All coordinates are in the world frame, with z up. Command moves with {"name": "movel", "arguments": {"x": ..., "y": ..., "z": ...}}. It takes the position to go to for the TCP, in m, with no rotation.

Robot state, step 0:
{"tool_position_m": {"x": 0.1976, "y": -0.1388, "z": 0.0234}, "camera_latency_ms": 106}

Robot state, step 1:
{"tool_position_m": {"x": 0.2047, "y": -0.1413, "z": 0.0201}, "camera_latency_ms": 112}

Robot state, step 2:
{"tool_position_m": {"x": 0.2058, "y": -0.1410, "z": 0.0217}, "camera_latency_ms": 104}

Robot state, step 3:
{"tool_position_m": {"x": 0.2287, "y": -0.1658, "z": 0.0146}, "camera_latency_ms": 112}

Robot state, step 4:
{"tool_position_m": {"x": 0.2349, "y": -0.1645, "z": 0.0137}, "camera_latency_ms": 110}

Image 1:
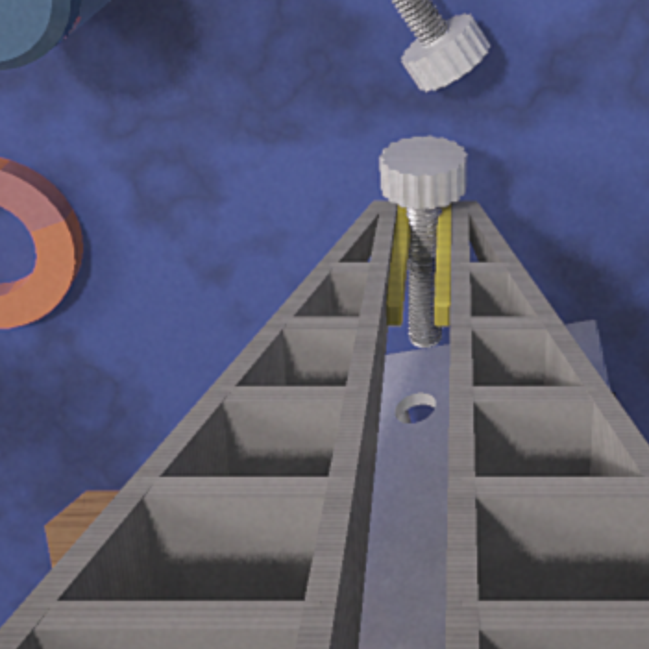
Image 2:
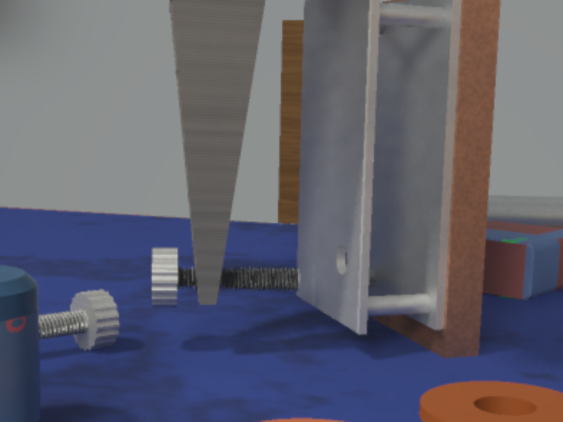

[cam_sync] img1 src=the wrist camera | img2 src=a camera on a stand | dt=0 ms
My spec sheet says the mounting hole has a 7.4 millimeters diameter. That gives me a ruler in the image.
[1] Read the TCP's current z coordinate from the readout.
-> 0.0137 m
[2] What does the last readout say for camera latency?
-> 110 ms
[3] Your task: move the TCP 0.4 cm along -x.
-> {"name": "movel", "arguments": {"x": 0.2309, "y": -0.1645, "z": 0.0137}}
